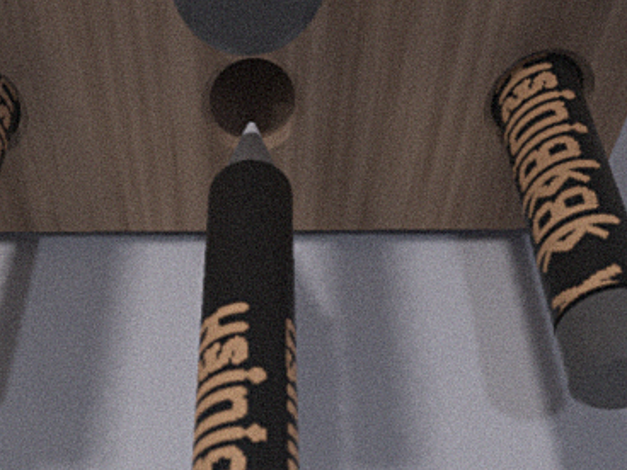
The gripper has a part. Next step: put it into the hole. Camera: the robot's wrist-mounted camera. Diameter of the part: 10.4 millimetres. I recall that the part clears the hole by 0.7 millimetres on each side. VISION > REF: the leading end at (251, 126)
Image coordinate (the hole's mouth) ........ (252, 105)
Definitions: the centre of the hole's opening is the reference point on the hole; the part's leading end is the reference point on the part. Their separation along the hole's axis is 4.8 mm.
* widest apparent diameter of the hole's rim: 86 px
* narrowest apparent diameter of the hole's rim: 82 px
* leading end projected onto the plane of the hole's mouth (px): (252, 105)
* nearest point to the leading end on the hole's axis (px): (251, 126)

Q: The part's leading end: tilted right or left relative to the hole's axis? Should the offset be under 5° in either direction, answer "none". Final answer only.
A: none

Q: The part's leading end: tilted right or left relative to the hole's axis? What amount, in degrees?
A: 0°
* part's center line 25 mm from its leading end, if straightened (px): (249, 253)

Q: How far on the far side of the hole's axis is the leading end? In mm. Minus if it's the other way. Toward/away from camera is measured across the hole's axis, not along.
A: -0.1
